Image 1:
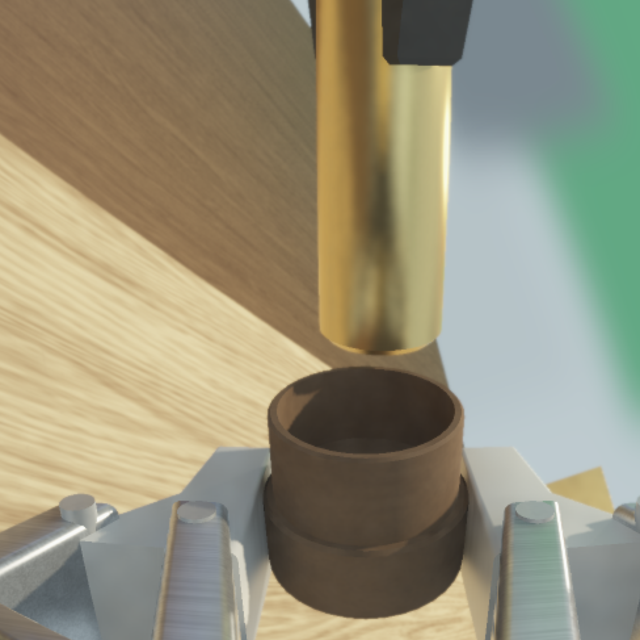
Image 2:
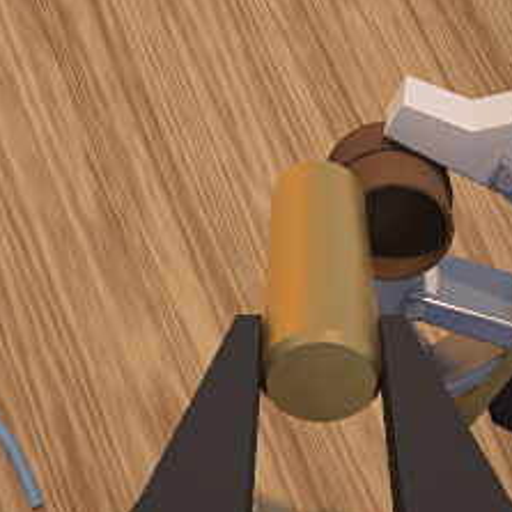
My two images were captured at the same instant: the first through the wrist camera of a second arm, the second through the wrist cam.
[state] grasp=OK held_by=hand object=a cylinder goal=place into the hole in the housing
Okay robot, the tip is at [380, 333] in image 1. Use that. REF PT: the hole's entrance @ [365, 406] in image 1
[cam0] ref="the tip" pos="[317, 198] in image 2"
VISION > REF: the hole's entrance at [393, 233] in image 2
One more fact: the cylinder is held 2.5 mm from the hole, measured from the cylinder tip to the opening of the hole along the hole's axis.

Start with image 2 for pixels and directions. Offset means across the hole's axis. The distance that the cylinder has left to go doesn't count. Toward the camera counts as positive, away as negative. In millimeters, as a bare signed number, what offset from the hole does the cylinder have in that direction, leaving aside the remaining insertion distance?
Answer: 11.7

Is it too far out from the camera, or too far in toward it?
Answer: Too far in toward the camera, 11.7 mm.

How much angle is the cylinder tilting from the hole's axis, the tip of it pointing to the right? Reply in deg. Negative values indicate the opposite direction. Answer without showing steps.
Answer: -0.7
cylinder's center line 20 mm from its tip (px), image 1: [382, 205]
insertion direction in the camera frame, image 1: [0.00, 0.93, 0.36]
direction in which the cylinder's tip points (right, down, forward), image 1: [-0.01, 0.93, 0.37]
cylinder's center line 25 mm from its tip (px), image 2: [319, 273]
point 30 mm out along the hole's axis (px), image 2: [406, 328]
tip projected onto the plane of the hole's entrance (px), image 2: [317, 191]
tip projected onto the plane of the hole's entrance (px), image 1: [380, 348]

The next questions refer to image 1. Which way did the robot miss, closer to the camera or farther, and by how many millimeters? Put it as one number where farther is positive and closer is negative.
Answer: +18.8 mm

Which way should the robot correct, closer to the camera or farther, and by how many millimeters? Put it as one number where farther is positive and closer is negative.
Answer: -18.8 mm
